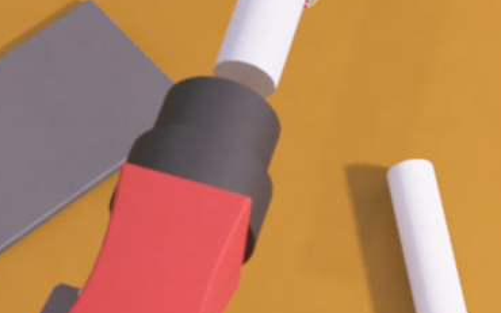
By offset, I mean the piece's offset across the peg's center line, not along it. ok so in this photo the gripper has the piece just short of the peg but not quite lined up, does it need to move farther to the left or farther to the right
farther to the right

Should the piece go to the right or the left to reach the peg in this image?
The right

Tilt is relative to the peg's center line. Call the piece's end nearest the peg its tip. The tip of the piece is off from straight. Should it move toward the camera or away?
toward

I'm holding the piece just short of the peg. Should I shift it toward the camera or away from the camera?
I should shift it away from the camera.

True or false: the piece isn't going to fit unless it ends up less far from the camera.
False

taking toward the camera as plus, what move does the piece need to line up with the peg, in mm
-6.8 mm
